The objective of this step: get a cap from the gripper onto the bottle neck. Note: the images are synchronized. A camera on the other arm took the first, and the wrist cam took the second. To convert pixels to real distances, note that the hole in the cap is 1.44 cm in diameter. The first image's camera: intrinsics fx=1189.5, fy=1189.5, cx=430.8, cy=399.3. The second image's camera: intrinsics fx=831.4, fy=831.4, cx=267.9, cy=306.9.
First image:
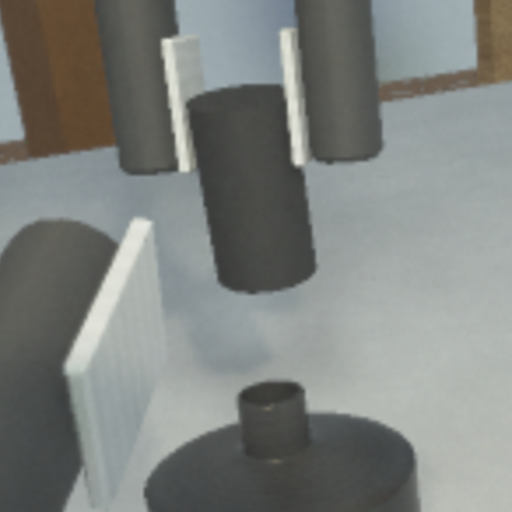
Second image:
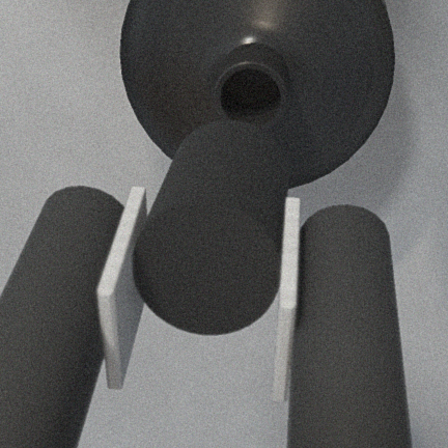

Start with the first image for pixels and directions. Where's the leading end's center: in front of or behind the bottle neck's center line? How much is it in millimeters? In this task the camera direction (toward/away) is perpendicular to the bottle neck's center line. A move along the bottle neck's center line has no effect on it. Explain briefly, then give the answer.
The first image: leading end at [267, 274], bottle neck at [270, 392]
The second image: leading end at [230, 176], bottle neck at [250, 98]
Let g be the gap along the axis, d the offset away from the first image's camera, and s the offset to the right in the first image
s ≈ 2.6 mm
In the first image it looks 21.0 mm out along the axis: 0.92 g + 0.38 d = 21.0
In the second image it looks 11.8 mm out along the axis: 0.36 g + 0.86 d + 0.37 s = 11.8
Solving: g = 21.3 mm, d = 3.7 mm
Answer: 3.7 mm behind
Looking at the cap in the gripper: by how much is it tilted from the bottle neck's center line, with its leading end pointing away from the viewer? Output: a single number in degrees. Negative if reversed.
5
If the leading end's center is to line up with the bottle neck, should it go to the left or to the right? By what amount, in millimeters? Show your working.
Leading end at [267, 274], bottle neck at [270, 392]
Gap along the axis ≈ 21.1 mm
Pushed straight on, it lands at [282, 383]
Its miss has a component of 14.1 px to the right
Scale that way ≈ 5.49 px/mm
Offset = 14.1 / 5.49 = 2.6 mm
Answer: 2.6 mm left
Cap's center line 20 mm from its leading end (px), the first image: [250, 165]
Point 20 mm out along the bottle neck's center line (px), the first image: [255, 288]
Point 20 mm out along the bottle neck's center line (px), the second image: [241, 147]
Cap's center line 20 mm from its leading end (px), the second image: [216, 231]
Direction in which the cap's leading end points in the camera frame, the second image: [0.05, -0.49, 0.87]
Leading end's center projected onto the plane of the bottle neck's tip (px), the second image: [241, 122]
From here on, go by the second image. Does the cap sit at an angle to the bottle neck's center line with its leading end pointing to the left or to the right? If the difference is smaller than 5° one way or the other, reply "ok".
ok
